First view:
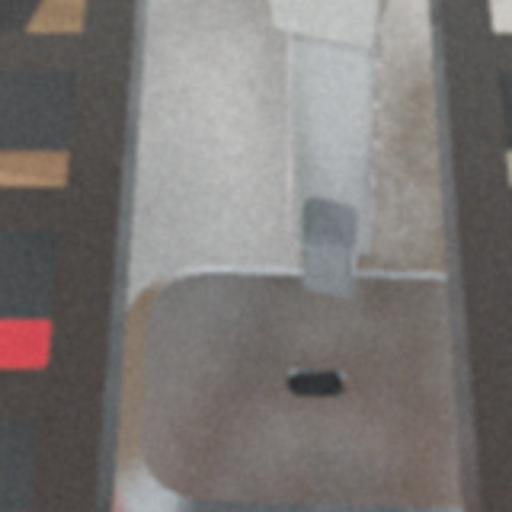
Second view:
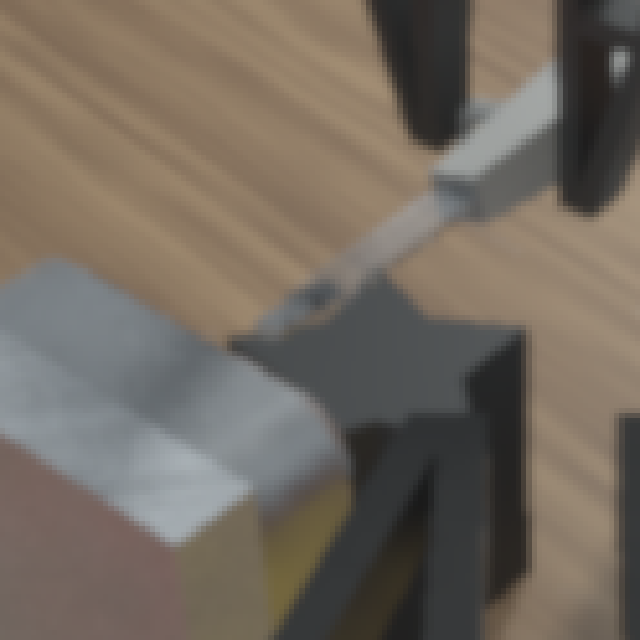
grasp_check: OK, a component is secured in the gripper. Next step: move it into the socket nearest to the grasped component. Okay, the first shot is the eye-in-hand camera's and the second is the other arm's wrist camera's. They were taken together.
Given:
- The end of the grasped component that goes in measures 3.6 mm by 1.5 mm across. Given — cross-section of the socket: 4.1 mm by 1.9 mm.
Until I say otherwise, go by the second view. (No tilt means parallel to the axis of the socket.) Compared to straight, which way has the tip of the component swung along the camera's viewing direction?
Toward the camera
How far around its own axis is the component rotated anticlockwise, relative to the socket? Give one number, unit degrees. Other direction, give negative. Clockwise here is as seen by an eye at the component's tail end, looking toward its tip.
-17
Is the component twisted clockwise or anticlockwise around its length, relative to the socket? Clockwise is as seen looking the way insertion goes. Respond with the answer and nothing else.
Clockwise
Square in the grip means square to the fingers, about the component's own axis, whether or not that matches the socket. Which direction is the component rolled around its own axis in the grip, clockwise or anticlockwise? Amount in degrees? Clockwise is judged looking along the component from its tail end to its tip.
17 degrees clockwise
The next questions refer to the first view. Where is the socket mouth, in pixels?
(316, 382)
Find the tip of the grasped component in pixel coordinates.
(328, 285)
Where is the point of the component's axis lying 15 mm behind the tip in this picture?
(331, 142)
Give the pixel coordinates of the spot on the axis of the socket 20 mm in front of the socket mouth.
(335, 213)
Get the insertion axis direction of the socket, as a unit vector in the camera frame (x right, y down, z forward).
[-0.05, 0.75, 0.66]
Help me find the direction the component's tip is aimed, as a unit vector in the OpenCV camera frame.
[0.00, 0.77, 0.64]
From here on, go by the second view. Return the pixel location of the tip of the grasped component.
(267, 330)
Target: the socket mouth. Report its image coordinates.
(169, 395)
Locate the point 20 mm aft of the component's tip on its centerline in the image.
(409, 231)
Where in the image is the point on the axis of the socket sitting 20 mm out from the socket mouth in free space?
(330, 287)
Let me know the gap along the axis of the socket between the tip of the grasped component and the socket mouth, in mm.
11.8
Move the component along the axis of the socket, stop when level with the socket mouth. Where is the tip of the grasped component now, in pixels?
(170, 395)
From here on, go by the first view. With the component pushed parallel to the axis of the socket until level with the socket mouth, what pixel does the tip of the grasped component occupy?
(318, 382)
